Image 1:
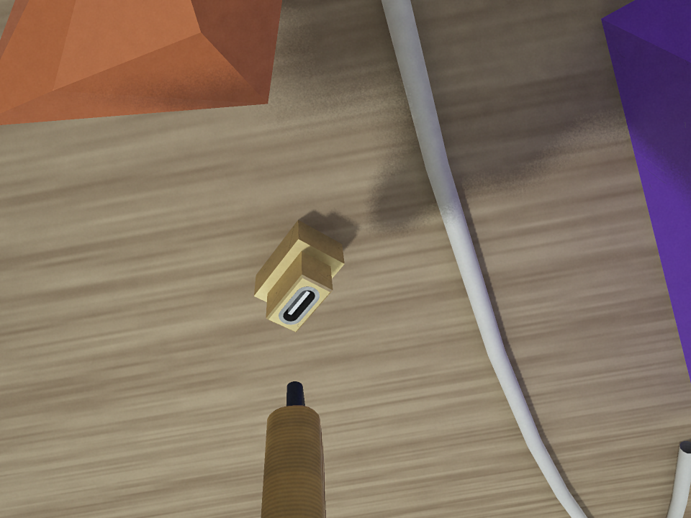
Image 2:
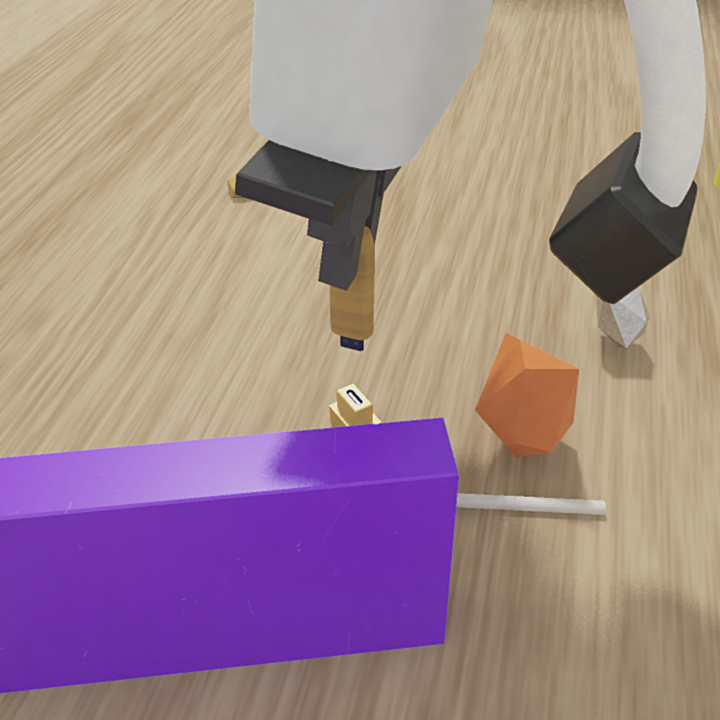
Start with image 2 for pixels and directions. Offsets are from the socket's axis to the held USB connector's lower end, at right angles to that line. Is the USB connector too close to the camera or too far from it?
Too far
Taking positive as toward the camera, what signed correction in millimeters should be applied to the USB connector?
+0.8 mm
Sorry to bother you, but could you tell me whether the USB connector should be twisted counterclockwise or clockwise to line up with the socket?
Clockwise
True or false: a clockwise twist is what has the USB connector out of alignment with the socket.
False
